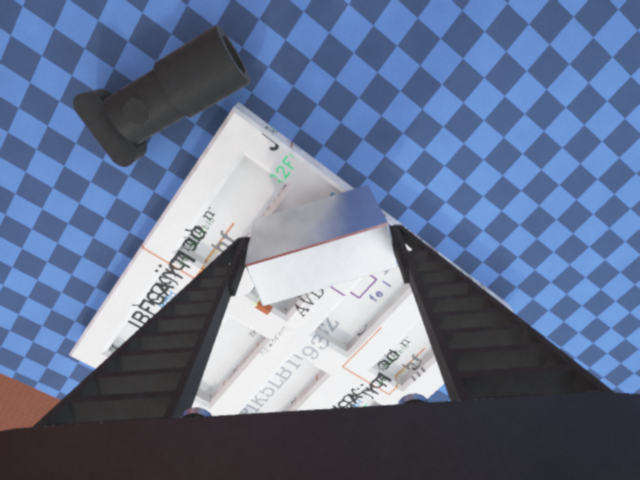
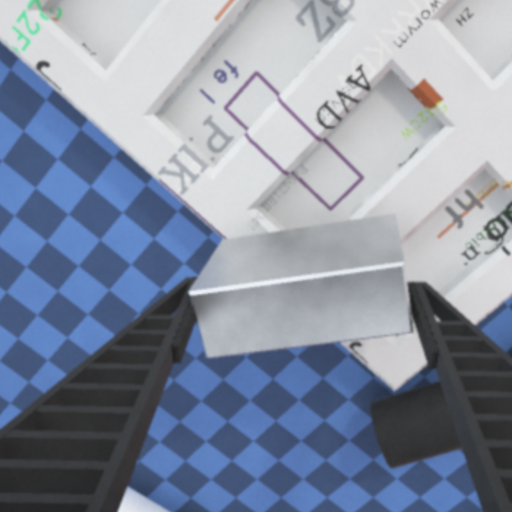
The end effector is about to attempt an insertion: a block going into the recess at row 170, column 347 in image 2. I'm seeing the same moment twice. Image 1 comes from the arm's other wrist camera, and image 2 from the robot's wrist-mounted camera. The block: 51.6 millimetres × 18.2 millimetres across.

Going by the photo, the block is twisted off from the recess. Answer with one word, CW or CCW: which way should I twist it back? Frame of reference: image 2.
CCW

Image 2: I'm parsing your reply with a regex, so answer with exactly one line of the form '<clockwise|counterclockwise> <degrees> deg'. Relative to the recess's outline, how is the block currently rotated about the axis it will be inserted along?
clockwise 36 deg

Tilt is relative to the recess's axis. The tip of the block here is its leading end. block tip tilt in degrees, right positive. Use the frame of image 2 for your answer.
2

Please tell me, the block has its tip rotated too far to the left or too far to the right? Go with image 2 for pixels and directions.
Too far to the right.

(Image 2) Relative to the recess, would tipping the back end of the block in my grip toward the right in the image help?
Yes

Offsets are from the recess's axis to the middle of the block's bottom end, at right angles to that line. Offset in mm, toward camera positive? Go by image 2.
-25 mm

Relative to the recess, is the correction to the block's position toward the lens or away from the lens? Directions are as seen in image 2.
Toward the lens

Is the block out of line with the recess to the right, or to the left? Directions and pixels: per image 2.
left

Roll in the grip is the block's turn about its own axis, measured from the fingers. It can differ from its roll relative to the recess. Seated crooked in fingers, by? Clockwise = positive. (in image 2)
-11°
